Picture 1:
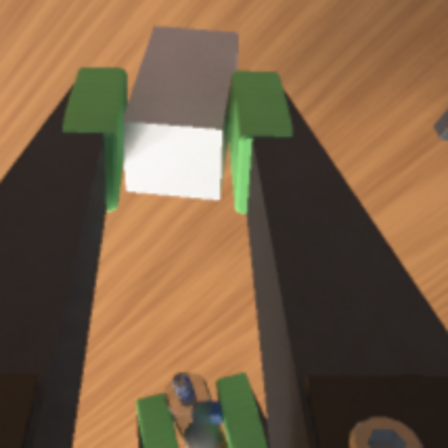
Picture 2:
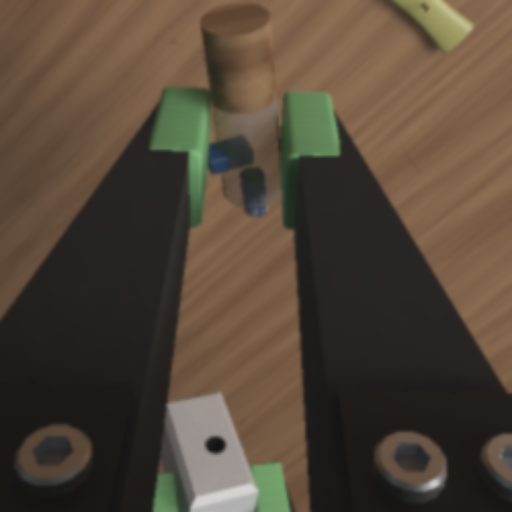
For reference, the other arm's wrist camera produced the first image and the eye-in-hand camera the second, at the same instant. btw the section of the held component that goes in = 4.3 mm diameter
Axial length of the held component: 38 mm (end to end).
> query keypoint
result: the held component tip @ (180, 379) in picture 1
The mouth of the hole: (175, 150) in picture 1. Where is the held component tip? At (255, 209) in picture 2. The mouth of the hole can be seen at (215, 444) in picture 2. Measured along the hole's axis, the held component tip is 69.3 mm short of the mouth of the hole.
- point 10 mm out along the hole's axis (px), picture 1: (176, 191)
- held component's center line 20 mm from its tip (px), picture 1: (199, 425)
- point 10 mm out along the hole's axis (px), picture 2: (220, 416)
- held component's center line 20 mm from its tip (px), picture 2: (246, 117)
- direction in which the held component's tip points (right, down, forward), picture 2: [0.06, 0.79, 0.61]
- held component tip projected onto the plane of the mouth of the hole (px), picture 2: (214, 450)
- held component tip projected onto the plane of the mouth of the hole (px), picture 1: (177, 155)

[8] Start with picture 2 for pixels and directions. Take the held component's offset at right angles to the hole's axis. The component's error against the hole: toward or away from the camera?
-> Toward

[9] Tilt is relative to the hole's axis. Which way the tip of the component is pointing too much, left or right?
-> It points too much to the right.

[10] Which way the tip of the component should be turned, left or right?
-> It should be turned to the left.

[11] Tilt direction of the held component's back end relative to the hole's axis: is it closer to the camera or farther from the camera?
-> closer

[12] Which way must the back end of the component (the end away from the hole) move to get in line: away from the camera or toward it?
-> Away from the camera

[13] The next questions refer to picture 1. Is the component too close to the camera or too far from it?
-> Too close
